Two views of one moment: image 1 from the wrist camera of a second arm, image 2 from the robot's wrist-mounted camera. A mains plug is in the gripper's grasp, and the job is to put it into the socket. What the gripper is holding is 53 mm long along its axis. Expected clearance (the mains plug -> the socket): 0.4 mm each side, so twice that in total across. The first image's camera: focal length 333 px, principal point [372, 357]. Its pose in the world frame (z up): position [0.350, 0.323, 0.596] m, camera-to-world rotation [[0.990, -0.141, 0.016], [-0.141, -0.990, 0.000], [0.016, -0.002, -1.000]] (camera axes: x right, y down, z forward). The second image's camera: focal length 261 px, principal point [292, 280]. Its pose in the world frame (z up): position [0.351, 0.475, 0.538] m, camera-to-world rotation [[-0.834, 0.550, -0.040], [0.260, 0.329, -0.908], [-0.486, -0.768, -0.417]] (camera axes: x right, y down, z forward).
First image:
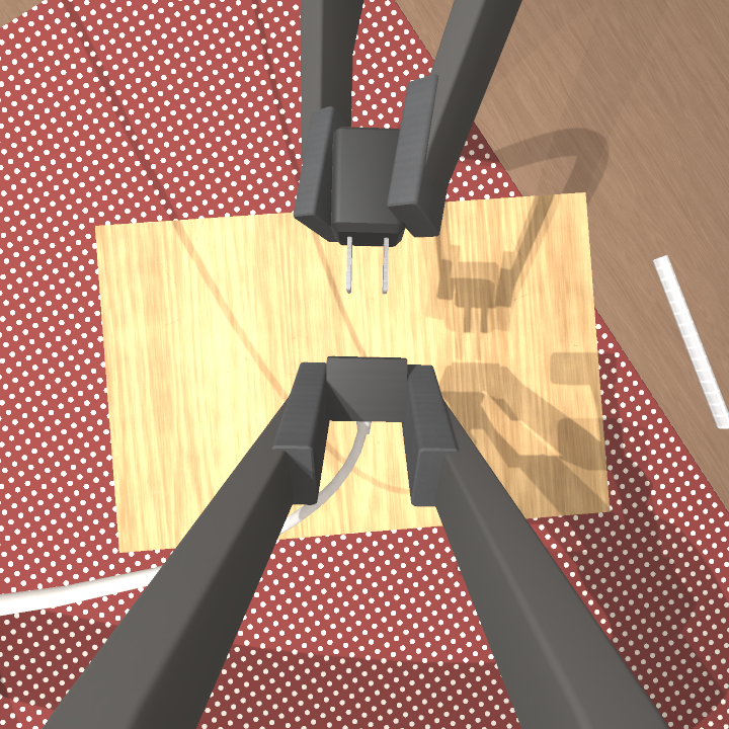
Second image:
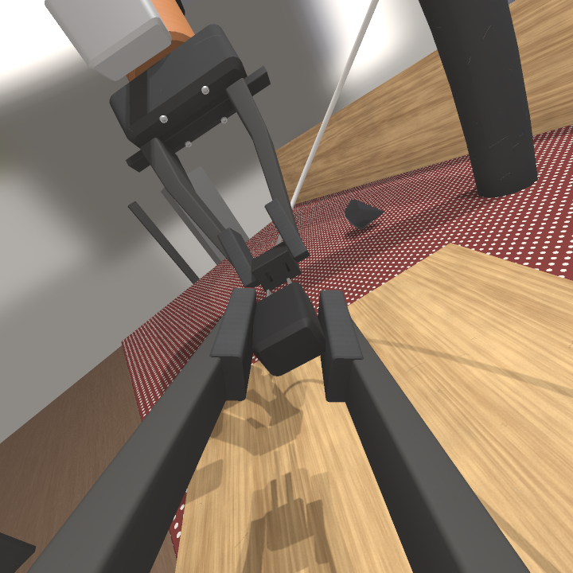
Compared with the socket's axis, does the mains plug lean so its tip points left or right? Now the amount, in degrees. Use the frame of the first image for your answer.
0°

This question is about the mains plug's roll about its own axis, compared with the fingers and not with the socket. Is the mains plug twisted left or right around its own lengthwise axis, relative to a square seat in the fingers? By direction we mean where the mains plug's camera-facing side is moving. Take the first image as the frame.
Right
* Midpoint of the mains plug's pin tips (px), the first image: [366, 292]
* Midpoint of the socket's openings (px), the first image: [365, 356]
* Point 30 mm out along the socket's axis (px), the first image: [367, 271]
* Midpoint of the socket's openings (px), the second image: [277, 272]
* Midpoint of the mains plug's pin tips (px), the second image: [280, 288]
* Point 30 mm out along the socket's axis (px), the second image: [281, 294]
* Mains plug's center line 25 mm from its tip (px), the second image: [284, 312]
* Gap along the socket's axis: 23 mm
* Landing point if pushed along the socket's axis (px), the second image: [277, 272]
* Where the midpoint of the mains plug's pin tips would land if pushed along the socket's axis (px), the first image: [365, 356]
